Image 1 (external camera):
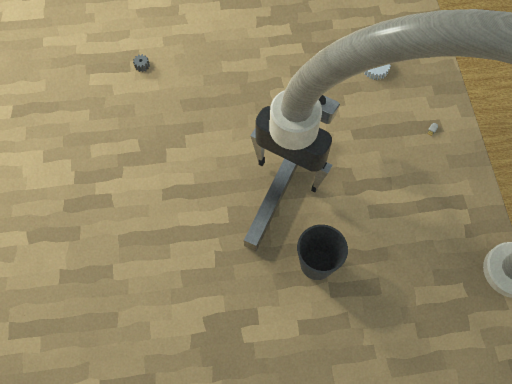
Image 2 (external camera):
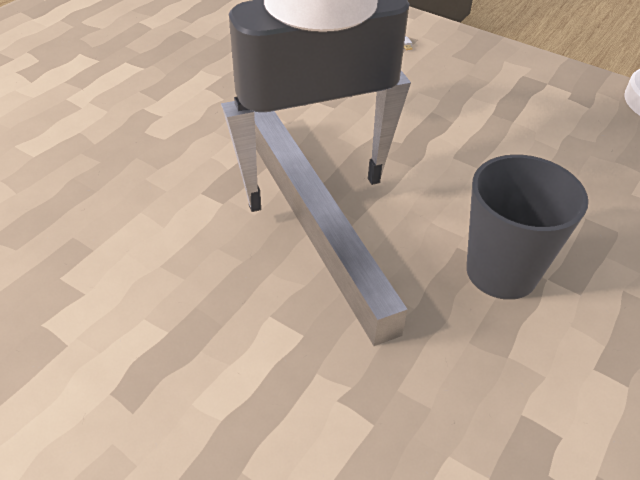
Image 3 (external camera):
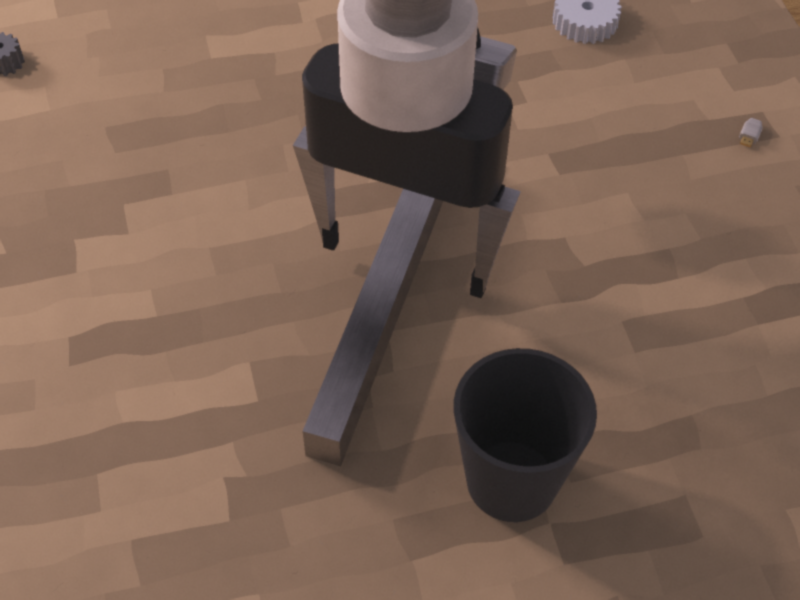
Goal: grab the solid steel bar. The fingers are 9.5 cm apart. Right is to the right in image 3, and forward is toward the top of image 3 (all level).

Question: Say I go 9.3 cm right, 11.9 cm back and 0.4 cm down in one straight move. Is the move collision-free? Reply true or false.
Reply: false
